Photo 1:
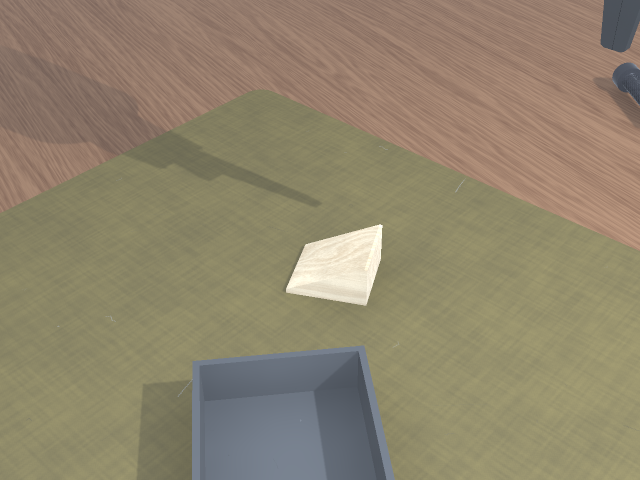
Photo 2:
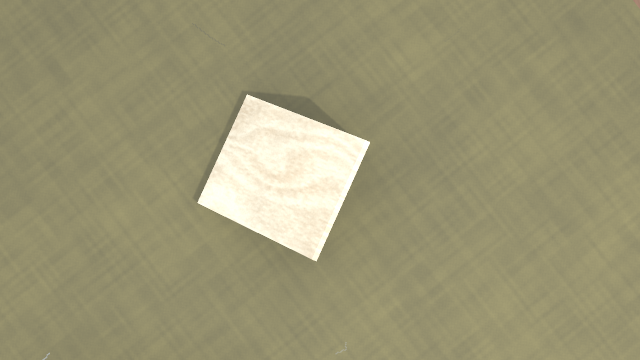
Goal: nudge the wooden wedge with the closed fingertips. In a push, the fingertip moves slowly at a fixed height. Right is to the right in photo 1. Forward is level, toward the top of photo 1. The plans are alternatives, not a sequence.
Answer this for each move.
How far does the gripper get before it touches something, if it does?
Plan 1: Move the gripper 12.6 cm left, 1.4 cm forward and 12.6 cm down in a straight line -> All the way
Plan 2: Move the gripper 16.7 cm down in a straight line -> All the way
